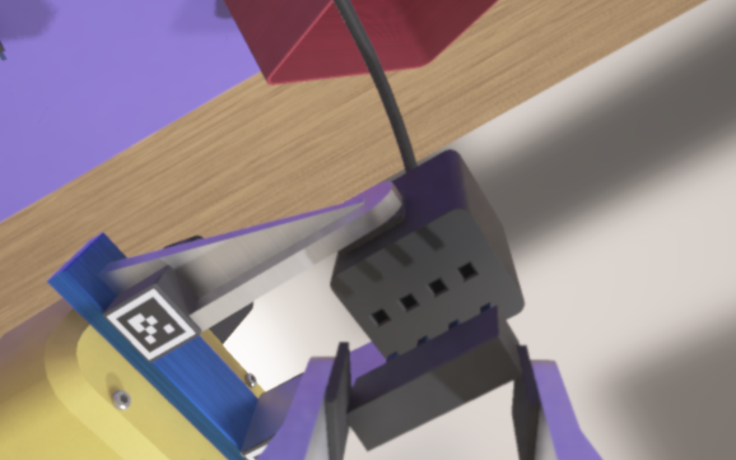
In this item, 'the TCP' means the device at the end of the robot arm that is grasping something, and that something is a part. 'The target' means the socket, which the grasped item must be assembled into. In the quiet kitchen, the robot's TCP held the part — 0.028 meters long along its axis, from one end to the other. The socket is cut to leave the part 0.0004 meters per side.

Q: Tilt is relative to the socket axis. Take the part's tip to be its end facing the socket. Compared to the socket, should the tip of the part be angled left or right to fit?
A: Left.
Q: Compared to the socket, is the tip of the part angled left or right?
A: Right.
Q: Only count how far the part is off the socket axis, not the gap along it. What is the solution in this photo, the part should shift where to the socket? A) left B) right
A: A
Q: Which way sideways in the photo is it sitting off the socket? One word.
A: right
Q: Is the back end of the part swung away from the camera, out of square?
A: No
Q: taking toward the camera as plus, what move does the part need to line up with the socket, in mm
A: +3 mm
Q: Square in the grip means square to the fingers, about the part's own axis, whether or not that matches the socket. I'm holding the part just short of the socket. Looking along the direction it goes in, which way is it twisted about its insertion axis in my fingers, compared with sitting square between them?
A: Counterclockwise
